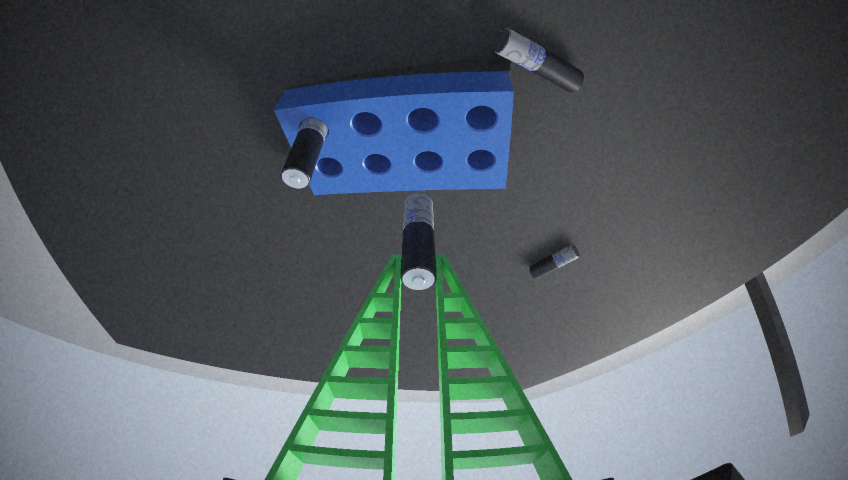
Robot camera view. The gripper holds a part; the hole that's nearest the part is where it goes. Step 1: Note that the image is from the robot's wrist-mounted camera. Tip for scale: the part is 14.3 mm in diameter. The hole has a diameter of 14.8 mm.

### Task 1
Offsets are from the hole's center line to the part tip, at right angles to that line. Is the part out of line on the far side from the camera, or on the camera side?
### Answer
On the far side from the camera, 3.3 mm.
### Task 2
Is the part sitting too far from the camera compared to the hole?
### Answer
Yes
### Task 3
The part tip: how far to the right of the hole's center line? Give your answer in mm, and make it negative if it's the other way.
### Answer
-3.6
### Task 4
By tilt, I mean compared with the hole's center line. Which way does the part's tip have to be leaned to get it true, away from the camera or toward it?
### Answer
Toward
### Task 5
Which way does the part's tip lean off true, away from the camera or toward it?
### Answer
Away
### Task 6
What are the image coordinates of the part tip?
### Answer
[418, 204]
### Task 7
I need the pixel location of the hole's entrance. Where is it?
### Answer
[428, 162]
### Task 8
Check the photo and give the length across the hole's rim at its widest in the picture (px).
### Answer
27 px
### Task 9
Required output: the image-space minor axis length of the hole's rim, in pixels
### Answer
20 px
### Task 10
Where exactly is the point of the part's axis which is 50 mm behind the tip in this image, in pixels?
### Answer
[418, 279]
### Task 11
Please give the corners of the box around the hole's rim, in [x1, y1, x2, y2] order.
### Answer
[414, 152, 442, 171]
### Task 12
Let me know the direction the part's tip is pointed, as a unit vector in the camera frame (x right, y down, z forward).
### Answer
[0.00, -0.67, 0.74]
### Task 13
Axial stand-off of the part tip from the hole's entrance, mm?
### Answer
27.1 mm
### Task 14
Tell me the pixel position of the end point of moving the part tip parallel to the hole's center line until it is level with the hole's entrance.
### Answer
[421, 166]
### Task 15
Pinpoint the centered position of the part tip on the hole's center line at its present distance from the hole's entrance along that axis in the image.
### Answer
[425, 200]
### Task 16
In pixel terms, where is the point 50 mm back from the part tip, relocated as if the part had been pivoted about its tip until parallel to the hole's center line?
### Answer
[411, 295]
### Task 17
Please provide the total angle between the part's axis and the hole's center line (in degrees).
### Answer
14°
